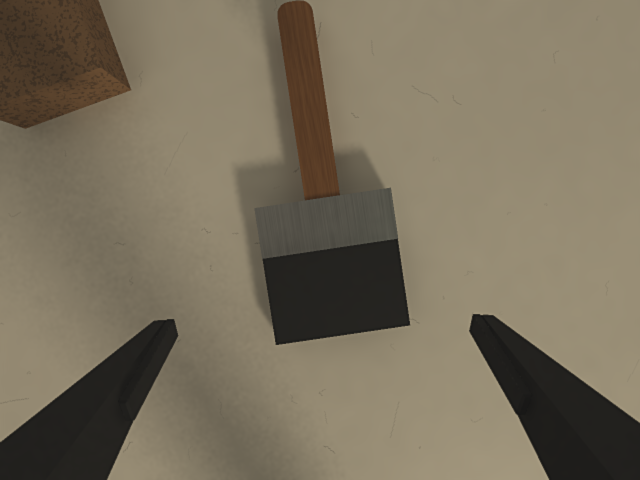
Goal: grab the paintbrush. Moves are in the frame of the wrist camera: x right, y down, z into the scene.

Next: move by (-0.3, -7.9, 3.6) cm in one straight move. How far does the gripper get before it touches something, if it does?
All the way

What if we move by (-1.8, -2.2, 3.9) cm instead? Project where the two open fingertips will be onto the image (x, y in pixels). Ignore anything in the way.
(173, 254) and (390, 250)

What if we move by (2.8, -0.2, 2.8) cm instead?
(273, 304) and (509, 300)

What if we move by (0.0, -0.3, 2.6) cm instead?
(203, 302) and (441, 298)

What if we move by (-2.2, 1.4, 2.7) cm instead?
(150, 345) and (387, 341)

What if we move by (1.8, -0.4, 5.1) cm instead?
(259, 291) and (461, 287)

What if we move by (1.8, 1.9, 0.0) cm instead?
(230, 385) and (524, 380)
